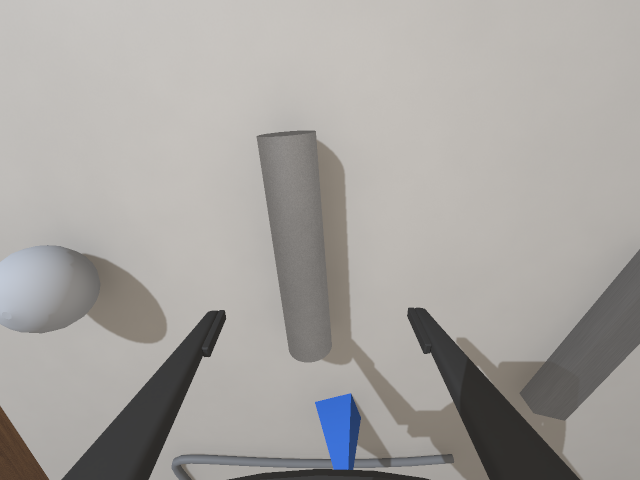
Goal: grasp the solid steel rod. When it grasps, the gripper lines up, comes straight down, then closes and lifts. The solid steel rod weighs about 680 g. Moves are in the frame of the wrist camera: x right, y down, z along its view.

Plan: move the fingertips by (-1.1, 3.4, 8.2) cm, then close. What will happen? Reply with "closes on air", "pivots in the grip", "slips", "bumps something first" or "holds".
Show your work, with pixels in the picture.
Open fingertips: (247, 335) and (354, 333)
Their height above the table: 1.2 cm
Way in: clear.
The fingers overlap it by 1.7 cm from their tips.
Width at the pads: 2.8 cm
Once gripped, the pads press on it head-on.
Weight: about 680 g
Center of mass: (300, 256), 6.0 cm horizontally from the middle of where it's gripped
That's more twist than the pads can resist.
Answer: pivots in the grip

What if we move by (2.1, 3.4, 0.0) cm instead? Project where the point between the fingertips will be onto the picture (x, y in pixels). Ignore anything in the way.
(371, 398)
